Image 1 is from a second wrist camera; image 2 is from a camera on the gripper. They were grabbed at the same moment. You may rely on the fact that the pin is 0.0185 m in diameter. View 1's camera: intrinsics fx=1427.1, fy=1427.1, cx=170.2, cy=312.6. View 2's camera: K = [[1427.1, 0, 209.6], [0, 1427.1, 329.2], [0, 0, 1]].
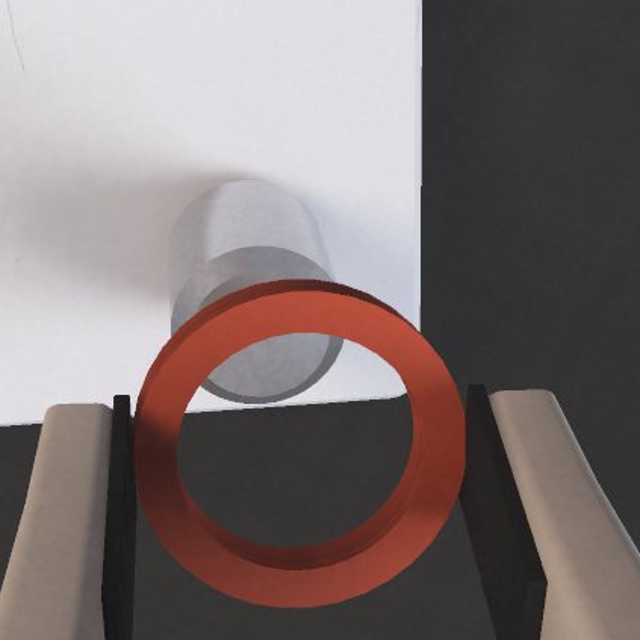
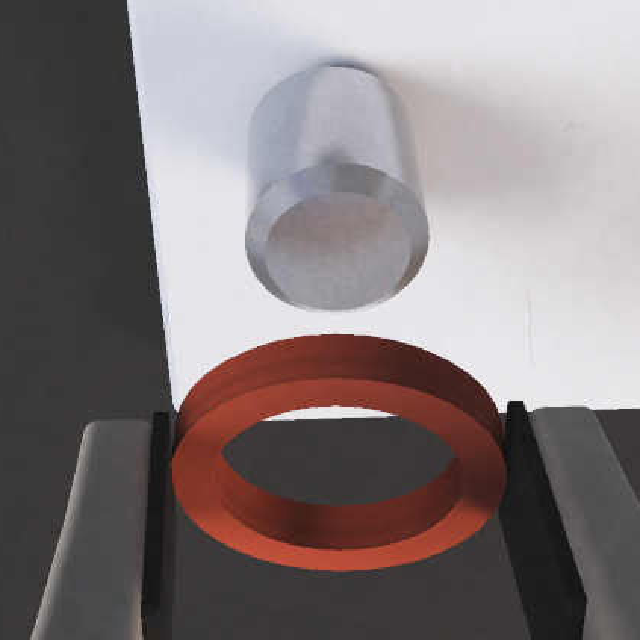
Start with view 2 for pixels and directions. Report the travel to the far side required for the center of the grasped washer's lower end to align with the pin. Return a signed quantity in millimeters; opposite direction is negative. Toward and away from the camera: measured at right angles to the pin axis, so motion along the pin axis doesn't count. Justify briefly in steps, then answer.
View 2: leading end at [337, 437], pin at [337, 253]
View 1: leading end at [293, 435], pin at [260, 335]
Let g be the gap along the axis, d the offset away from view 2's camera, and s the offset to the right in view 2
s ≈ -1.2 mm
In view 2 it looks 15.9 mm out along the axis: 0.58 g + 0.81 d + 0.01 s = 15.9
In view 1 it looks 9.1 mm out along the axis: 0.45 g - 0.89 d - 0.07 s = 9.1
Solving: g = 24.4 mm, d = 2.2 mm
Answer: -2.2
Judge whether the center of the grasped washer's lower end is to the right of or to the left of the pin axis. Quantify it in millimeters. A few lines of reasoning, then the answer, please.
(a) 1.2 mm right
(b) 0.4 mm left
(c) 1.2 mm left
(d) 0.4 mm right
Leading end at [337, 437], pin at [337, 253]
Gap along the axis ≈ 24.4 mm
Pushed straight on, it lands at [327, 271]
Its miss has a component of 11.7 px left
Scale that way ≈ 10.08 px/mm
Offset = 11.7 / 10.08 = 1.2 mm
Answer: c
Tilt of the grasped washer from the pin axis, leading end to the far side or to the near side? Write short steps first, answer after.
If it were straight, the grasped washer would be seen about 43° from end-on
It's seen about 53° from end-on
Its back end leans 53 - 43 = 10° to the far side, so its leading end points to the near side
Answer: near side
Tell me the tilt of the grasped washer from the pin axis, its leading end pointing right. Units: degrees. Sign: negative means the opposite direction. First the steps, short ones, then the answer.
Leading end at [337, 437]
10 mm back along its center line: [336, 535]
If it were straight, that would be at [342, 521]
The difference has a component of 6.3 px left
At about 12.28 px/mm, that's 6.3 / 12.28 = 0.5 mm
Its back end leans asin(0.5 / 10) = 3° that way, so its leading end points right
Answer: +3
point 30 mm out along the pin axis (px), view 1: [288, 492]
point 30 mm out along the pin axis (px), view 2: [352, 463]
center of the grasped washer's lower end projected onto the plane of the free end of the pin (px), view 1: [269, 315]
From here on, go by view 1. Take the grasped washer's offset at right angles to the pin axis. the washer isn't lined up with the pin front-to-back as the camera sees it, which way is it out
forward, toward the camera
